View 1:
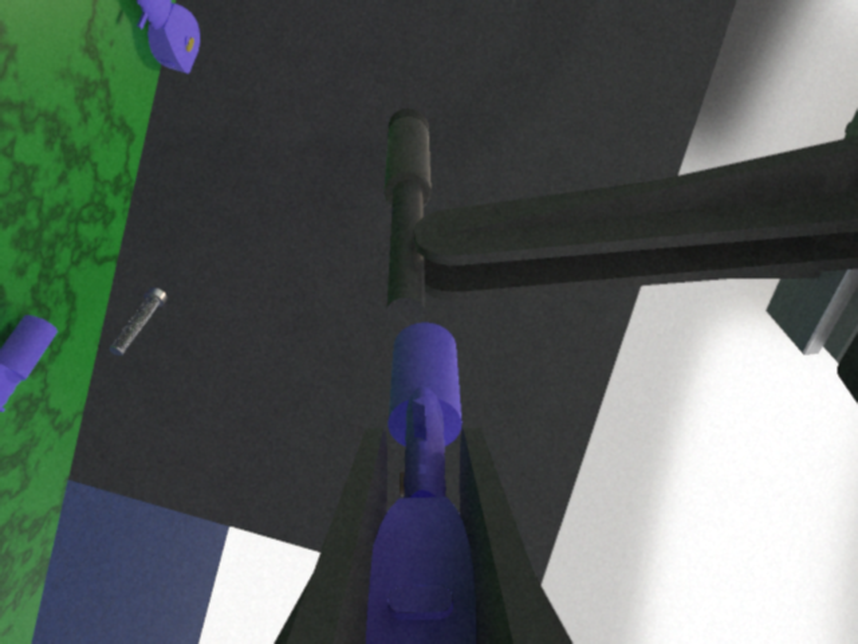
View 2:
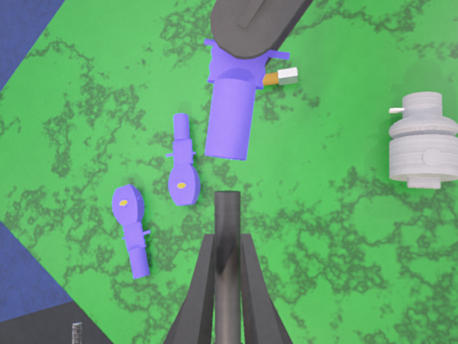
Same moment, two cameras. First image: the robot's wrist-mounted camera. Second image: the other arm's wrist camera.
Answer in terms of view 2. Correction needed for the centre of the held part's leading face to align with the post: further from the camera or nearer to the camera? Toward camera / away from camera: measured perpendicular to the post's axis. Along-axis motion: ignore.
Further

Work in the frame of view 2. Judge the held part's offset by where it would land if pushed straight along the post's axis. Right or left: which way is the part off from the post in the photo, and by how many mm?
Left, 1 mm

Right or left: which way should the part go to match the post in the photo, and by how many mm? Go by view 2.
Right, 1 mm

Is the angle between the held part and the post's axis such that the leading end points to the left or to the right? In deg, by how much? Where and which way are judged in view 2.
7.8 degrees left
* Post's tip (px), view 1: (405, 312)
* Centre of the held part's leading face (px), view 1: (424, 347)
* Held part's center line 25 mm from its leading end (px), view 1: (424, 426)
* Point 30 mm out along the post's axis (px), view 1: (404, 410)
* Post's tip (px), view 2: (227, 191)
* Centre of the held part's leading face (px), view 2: (225, 158)
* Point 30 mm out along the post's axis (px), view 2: (227, 105)
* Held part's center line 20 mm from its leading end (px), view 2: (233, 98)
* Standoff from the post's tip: 12 mm
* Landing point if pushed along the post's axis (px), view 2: (225, 192)
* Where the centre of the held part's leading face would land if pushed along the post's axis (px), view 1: (424, 313)

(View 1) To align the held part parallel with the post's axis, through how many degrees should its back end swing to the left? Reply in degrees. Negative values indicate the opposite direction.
-0.8

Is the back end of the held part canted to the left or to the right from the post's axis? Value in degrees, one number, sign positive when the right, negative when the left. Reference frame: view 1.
-0.8
